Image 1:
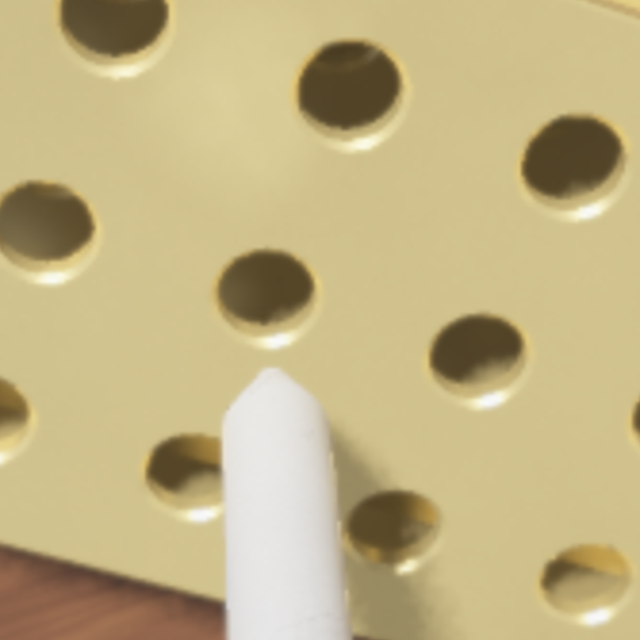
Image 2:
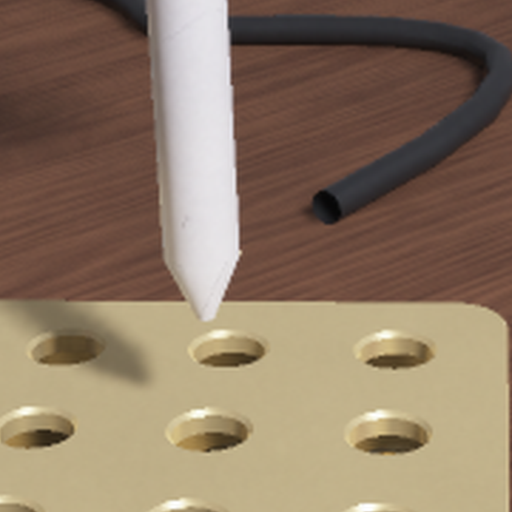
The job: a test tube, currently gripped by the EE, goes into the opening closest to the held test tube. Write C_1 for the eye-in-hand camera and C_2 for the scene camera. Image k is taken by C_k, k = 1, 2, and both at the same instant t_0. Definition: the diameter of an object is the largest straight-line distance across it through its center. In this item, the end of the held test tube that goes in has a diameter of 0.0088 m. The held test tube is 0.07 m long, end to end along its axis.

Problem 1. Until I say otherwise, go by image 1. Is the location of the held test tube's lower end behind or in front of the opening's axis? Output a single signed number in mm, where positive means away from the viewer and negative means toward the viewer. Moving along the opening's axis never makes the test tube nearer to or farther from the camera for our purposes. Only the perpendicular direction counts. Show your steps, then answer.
Image 1: tip at (272, 378), opening at (266, 298)
Image 2: tip at (205, 316), opening at (209, 429)
Let g be the gap along the axis, d the offset away from image 1's camera, and s the offset to the right in image 1
s ≈ 0.0 mm
In image 1 it looks 6.8 mm out along the axis: 0.5 g + 0.86 d = 6.8
In image 2 it looks 13.2 mm out along the axis: 0.87 g + 0.47 d - 0.13 s = 13.2
Solving: g = 15.9 mm, d = -1.3 mm
So: -1.3
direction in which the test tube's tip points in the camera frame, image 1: [-0.03, -0.57, 0.82]
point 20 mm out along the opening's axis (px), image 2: (200, 280)
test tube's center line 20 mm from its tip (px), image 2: (195, 158)
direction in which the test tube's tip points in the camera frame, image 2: [0.07, 0.91, 0.42]
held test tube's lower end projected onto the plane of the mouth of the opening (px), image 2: (212, 435)
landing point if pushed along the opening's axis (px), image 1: (266, 285)
